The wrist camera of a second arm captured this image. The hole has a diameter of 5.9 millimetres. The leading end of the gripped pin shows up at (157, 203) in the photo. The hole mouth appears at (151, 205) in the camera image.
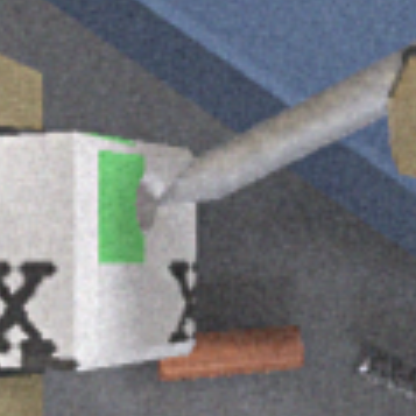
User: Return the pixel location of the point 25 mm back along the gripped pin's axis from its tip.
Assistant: (336, 111)
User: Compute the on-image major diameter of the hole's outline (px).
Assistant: 51 px
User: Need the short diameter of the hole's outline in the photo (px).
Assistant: 24 px
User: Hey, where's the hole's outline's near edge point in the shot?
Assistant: (139, 205)
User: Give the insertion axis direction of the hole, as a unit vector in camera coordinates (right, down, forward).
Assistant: [-0.83, 0.00, 0.56]
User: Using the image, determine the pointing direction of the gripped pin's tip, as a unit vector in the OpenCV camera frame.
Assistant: [-0.65, 0.34, 0.69]
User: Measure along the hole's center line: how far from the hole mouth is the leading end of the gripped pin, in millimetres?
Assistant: 1.5 mm
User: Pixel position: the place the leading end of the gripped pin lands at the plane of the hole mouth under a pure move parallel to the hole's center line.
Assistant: (146, 203)
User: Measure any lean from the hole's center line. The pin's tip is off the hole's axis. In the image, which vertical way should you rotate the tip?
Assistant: Up
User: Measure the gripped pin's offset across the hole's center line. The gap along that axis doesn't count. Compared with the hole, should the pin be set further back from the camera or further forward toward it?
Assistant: Further back
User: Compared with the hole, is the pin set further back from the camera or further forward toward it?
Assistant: Further forward
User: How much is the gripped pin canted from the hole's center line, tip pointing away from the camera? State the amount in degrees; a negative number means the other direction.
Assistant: 11.9
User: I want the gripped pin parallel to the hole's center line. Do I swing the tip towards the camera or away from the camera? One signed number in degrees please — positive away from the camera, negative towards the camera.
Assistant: -11.9
